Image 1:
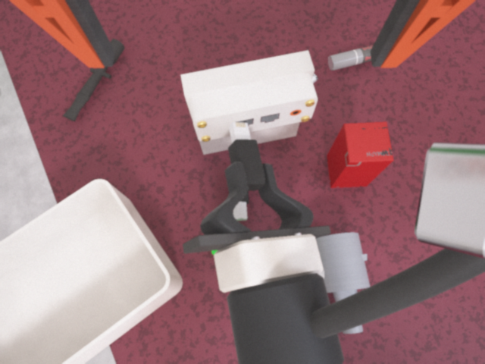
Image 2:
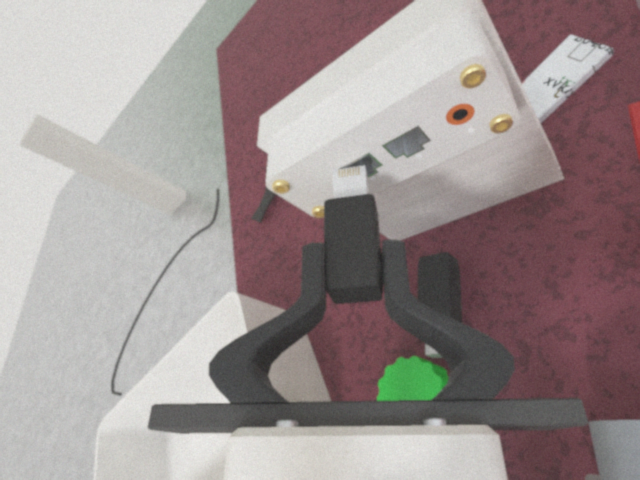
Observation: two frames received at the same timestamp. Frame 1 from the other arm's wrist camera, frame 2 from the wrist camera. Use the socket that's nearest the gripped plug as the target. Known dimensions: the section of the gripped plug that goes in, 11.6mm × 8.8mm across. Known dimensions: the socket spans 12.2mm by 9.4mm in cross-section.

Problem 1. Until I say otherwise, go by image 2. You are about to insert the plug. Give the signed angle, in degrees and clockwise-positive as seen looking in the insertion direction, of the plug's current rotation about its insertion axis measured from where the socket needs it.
+27°
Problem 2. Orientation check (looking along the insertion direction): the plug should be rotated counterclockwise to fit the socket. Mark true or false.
True
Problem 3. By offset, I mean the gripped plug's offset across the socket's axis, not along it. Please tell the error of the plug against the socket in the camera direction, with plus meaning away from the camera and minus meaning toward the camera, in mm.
+2.5 mm
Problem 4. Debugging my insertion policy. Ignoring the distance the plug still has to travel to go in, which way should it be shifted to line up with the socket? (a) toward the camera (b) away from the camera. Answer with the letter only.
a
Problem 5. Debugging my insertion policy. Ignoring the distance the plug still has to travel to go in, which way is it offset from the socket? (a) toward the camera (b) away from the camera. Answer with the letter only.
b
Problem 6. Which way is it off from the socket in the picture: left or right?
Left
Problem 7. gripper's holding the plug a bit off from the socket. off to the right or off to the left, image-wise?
to the left
